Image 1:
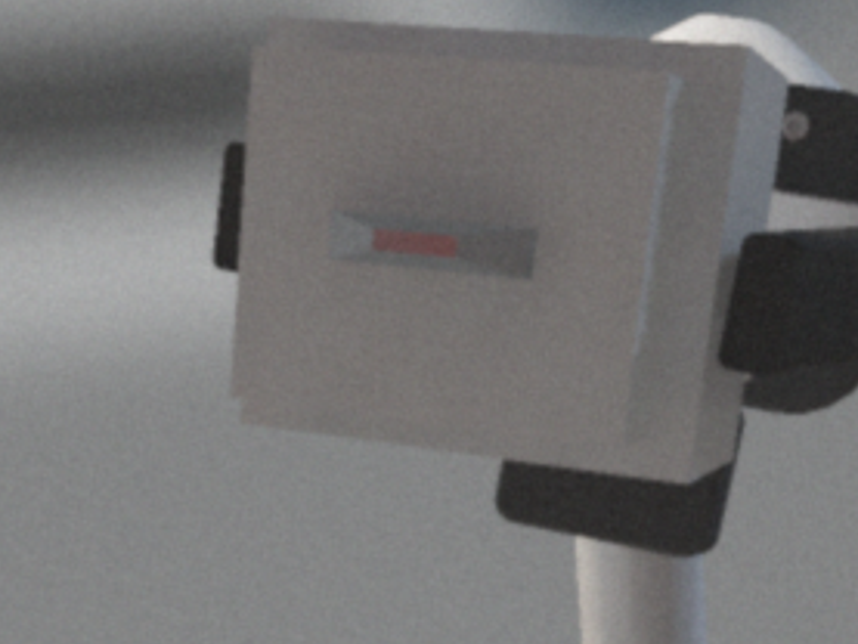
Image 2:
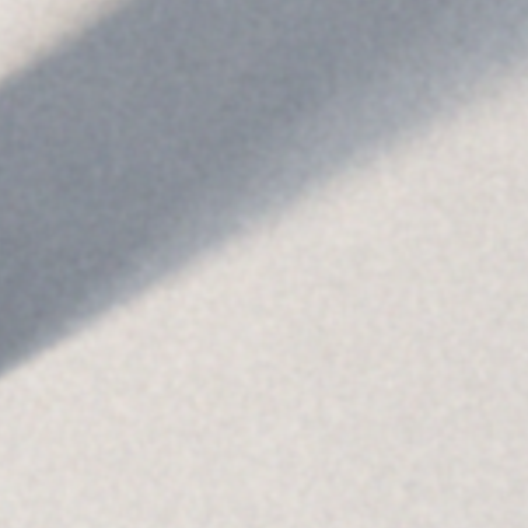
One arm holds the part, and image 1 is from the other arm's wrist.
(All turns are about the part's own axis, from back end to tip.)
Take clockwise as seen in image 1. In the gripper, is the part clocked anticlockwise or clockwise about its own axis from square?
anticlockwise

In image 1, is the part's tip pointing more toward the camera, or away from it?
toward
